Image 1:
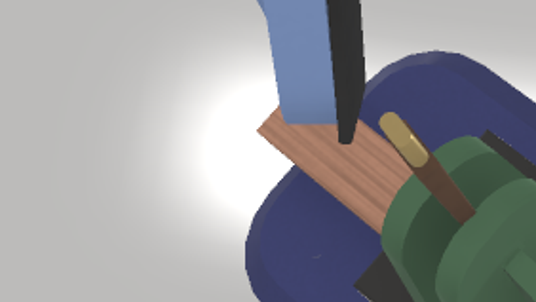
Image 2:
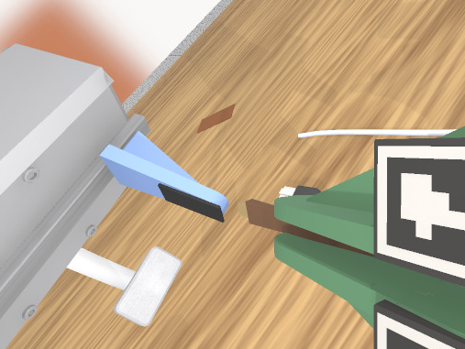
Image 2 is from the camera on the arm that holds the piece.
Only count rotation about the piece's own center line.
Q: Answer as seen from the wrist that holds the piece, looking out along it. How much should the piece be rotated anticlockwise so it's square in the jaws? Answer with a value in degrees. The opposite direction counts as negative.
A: -12
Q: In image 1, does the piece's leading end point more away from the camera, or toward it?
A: toward
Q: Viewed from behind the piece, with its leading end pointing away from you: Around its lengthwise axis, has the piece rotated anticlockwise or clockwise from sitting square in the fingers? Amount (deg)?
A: 12 deg anticlockwise
